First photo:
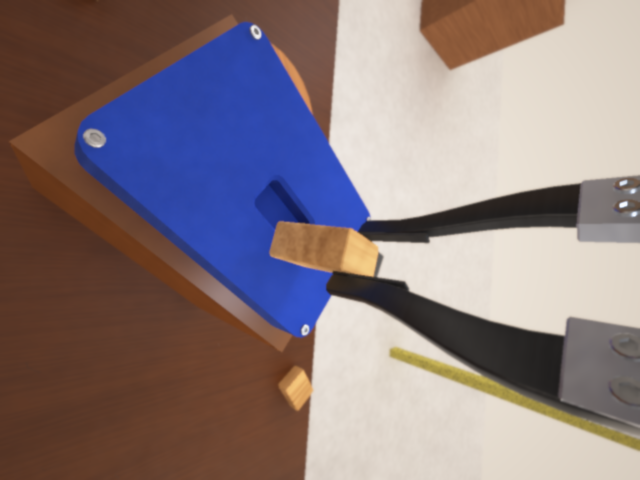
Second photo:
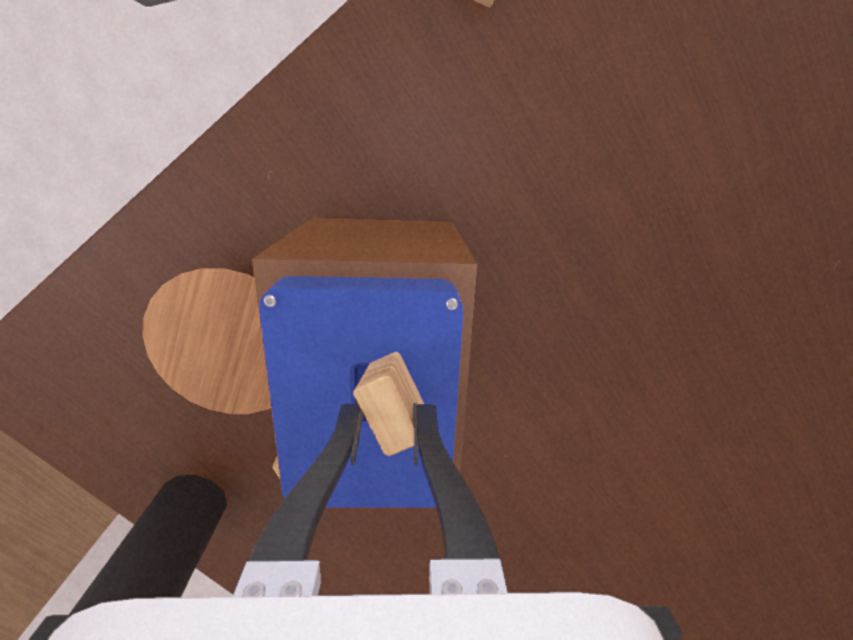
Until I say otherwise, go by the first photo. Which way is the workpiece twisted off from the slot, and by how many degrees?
Counterclockwise, 27°
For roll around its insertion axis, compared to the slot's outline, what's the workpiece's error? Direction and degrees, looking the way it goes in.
Counterclockwise 27°
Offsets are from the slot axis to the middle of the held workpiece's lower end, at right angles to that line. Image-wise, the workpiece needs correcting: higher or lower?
Higher
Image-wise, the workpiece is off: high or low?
Low
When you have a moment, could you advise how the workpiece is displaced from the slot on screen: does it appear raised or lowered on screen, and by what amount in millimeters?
Lowered, 15.0 mm
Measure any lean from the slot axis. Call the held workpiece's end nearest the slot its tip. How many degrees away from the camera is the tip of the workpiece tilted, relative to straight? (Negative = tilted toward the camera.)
-11°
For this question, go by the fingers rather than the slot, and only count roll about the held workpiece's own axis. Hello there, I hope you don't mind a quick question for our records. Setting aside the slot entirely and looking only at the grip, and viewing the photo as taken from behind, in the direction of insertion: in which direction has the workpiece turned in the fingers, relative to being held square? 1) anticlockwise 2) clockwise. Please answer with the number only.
1
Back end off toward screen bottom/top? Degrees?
Toward screen bottom, 5°
